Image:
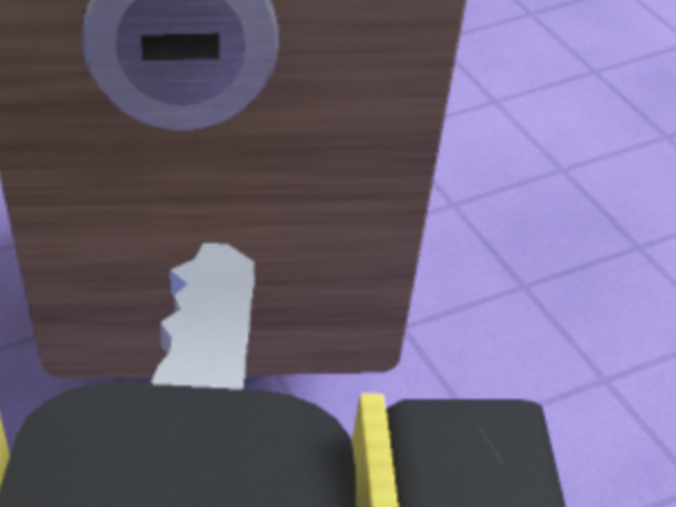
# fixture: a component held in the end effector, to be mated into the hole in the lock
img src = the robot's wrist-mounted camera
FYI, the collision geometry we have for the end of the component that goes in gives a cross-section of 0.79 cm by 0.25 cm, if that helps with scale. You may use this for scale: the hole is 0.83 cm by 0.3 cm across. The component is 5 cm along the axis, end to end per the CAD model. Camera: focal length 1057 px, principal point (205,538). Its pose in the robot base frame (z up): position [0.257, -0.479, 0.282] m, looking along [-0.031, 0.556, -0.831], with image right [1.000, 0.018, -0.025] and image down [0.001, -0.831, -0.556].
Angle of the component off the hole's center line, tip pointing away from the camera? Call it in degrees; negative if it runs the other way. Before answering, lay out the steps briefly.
If it were straight, the component would be seen about 41° from end-on
It's seen about 31° from end-on
Its rear end leans 41 - 31 = 10° closer to the camera, so its tip points farther from the camera
Answer: +10
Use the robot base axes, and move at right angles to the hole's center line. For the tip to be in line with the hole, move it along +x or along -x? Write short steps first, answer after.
Move right ≈ -3.7 mm, along [1.00, 0.02, -0.04]
Move farther from the camera ≈ -6.6 mm, along [-0.04, 0.00, -1.00]
x: -3.7 × 1.0 + -6.6 × -0.04 = -3.4 mm
Answer: -x
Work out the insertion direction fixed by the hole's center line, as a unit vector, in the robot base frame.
[-0.02, 1.00, 0.00]
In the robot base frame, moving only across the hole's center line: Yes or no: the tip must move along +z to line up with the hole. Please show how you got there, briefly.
Move right ≈ -3.7 mm, along [1.00, 0.02, -0.04]
Move farther from the camera ≈ -6.6 mm, along [-0.04, 0.00, -1.00]
z: -3.7 × -0.04 + -6.6 × -1.0 = 6.7 mm
Answer: yes
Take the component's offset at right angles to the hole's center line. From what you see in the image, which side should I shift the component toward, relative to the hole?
The left
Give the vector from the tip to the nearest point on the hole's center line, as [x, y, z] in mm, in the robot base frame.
[-3.5, -0.1, 6.8]
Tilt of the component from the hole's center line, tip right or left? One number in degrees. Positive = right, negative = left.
+5
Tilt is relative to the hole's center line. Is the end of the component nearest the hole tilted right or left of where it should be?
right
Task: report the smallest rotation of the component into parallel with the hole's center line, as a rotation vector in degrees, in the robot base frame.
[10, 0, 5]
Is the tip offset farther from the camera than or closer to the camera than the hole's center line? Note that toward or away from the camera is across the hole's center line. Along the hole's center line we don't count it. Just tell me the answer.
farther
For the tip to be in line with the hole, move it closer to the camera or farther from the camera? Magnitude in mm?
closer, 6.6 mm
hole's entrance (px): (180,47)
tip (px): (215,255)
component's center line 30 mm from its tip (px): (185,456)
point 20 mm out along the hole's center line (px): (177,166)
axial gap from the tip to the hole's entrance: 24.9 mm
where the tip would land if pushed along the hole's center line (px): (214,103)
